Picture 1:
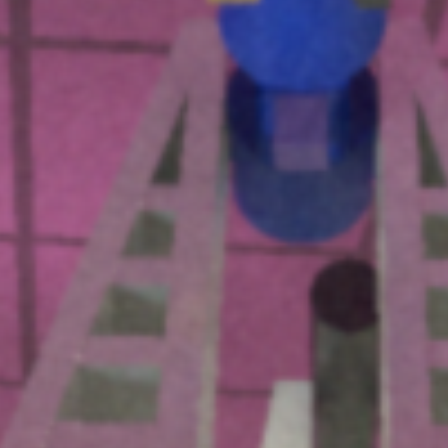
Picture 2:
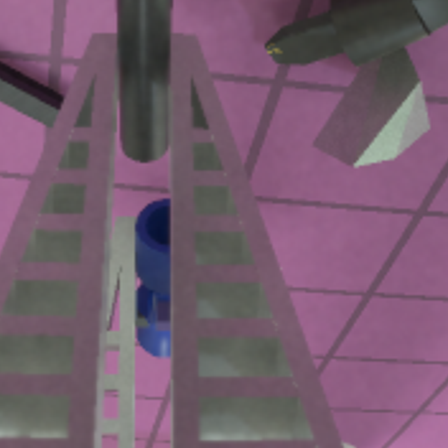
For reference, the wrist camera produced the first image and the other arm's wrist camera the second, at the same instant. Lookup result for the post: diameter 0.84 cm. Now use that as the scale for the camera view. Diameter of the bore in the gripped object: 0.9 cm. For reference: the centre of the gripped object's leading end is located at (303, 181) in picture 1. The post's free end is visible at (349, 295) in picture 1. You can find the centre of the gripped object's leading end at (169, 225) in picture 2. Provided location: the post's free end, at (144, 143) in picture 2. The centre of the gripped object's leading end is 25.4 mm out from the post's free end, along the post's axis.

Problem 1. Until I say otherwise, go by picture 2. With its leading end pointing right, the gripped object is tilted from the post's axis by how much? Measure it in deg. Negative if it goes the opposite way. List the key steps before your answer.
Leading end at (169, 225)
30 mm back along its center line: (166, 302)
If it were straight, that would be at (167, 302)
The difference has a component of 0.6 px left
At about 4.72 px/mm, that's 0.6 / 4.72 = 0.1 mm
Its rear end leans asin(0.1 / 30) = 0° that way
Answer: 0
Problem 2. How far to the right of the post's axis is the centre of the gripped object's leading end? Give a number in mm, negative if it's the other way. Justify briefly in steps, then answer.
Leading end at (169, 225), post at (144, 143)
Gap along the axis ≈ 25.4 mm
Pushed straight on, it lands at (171, 144)
Its miss has a component of 26.9 px right
Scale that way ≈ 5.84 px/mm
Offset = 26.9 / 5.84 = 4.6 mm
Answer: 4.6
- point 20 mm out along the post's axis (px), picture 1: (353, 207)
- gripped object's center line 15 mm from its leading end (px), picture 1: (302, 98)
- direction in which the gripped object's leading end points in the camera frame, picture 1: [-0.05, 0.49, 0.87]
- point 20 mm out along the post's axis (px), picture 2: (144, 208)
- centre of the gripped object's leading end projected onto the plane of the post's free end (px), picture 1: (304, 296)
